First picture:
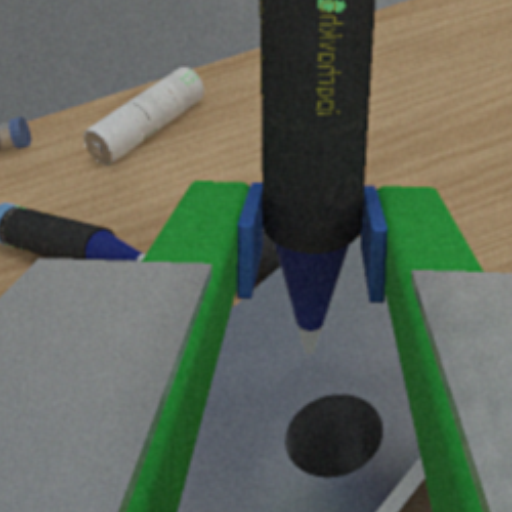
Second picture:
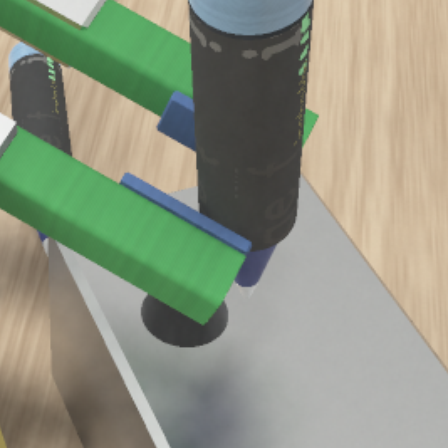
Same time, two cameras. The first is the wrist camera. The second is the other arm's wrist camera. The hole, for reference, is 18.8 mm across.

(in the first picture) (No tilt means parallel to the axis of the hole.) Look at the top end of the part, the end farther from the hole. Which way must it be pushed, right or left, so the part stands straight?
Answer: Left
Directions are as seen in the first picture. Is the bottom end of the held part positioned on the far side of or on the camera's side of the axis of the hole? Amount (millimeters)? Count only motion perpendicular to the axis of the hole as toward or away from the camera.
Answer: Far side, 12 mm
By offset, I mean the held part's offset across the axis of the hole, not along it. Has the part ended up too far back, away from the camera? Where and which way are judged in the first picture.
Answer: Yes
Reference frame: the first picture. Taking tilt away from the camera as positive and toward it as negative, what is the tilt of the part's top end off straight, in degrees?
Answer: -3.6°
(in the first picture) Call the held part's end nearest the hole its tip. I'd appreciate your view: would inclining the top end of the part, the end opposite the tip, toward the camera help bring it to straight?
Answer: No
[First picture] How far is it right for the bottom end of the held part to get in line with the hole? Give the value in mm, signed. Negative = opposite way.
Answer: 0
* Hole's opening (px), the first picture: (333, 433)
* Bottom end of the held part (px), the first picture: (309, 351)
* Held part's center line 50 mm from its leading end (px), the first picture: (314, 130)
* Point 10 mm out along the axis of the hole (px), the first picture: (323, 395)
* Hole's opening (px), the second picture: (184, 313)
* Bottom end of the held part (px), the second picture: (246, 295)
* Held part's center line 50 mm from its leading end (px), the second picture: (248, 148)
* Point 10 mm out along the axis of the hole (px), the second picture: (188, 281)
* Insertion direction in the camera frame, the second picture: [0.00, 0.69, 0.72]
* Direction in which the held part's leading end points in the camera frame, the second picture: [0.12, 0.53, 0.84]
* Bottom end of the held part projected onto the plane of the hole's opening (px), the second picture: (241, 324)
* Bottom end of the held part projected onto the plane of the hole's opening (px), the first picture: (319, 386)
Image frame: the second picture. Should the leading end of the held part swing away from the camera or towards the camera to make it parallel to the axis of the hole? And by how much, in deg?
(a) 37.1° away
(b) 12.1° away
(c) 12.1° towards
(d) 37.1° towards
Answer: c
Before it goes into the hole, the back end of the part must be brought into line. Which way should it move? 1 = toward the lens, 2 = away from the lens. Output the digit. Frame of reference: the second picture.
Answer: 2
